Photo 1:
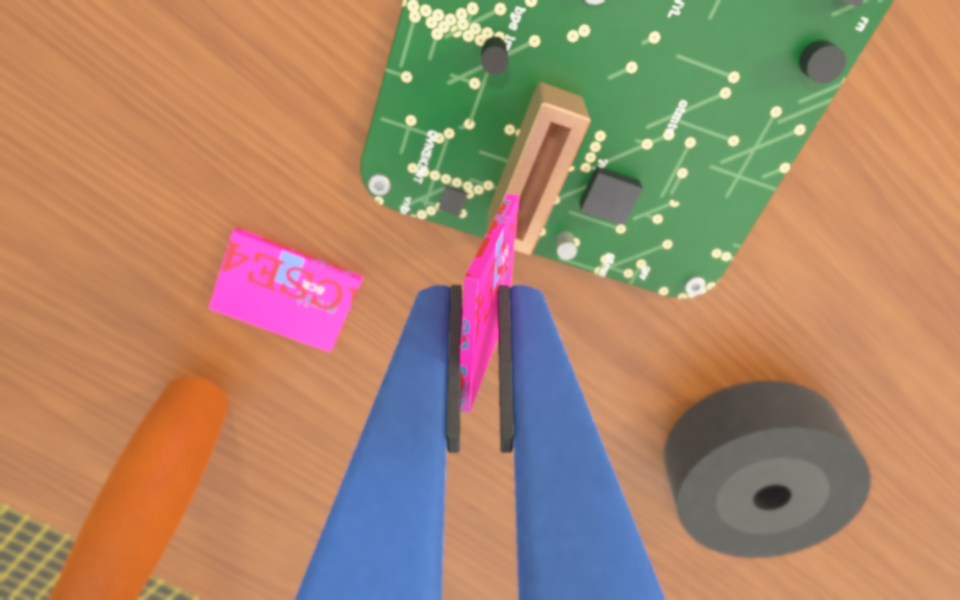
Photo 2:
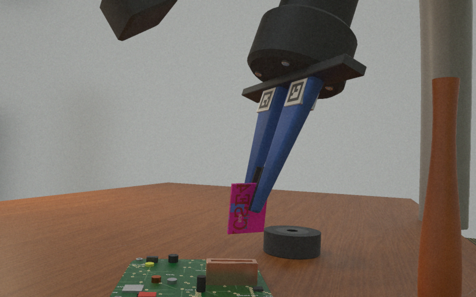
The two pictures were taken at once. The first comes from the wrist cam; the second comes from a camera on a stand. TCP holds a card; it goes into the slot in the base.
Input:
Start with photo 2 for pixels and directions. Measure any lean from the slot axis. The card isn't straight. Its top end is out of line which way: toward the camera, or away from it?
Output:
toward
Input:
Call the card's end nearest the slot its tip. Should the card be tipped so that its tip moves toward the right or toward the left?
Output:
Its tip should move toward the right.
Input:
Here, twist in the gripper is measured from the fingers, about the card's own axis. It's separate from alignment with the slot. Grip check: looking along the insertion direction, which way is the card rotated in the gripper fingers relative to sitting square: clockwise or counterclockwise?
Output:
Clockwise
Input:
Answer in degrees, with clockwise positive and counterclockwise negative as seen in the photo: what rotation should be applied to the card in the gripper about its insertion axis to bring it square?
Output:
-3°
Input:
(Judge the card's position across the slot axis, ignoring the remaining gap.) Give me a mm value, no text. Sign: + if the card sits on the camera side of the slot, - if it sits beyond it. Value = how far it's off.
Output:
2.8
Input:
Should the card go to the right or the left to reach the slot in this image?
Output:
The left
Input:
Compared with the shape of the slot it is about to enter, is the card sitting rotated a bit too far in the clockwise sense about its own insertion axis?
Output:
No
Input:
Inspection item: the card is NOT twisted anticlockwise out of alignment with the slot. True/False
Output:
False
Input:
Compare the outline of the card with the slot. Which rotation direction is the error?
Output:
Counterclockwise
